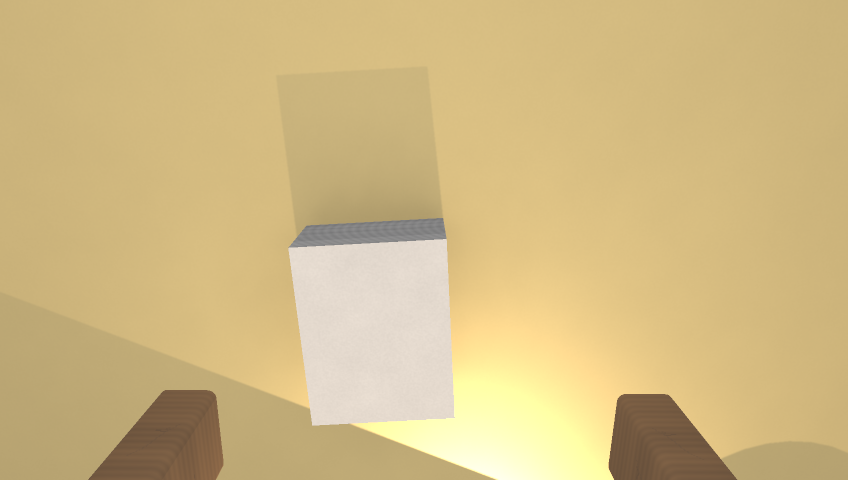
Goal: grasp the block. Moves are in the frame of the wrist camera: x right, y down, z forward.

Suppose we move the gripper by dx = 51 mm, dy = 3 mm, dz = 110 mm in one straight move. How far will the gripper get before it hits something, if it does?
About 82 mm
